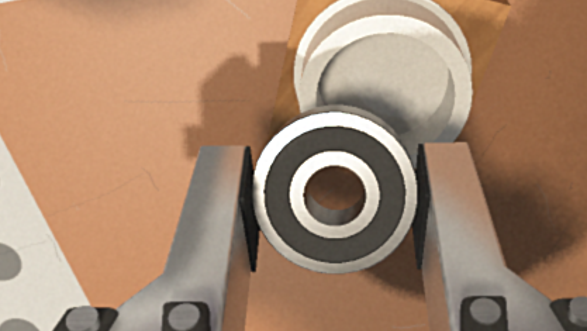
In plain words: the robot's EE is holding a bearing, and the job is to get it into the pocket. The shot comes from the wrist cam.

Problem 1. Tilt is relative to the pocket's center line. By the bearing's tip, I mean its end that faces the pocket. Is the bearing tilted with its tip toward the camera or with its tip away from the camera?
It's tilted 19° with its tip away from the camera.

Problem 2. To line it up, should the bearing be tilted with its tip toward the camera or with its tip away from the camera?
Tilt it 19° with its tip toward the camera.

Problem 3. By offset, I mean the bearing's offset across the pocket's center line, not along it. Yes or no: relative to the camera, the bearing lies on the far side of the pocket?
Yes

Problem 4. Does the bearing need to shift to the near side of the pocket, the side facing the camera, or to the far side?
near

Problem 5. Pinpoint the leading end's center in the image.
(336, 182)

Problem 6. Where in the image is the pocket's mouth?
(385, 100)

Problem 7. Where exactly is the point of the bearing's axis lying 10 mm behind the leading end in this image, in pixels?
(335, 193)

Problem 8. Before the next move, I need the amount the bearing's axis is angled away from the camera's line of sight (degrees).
13

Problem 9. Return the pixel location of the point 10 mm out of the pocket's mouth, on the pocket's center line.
(387, 119)

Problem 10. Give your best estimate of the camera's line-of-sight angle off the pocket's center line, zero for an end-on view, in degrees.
25

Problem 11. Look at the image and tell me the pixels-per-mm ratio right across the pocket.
4.2

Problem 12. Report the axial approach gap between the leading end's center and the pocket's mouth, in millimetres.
25

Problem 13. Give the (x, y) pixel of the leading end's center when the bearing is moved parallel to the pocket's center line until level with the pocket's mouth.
(337, 128)

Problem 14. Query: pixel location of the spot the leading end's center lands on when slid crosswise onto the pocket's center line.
(391, 151)

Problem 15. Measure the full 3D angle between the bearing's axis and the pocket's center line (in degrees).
19
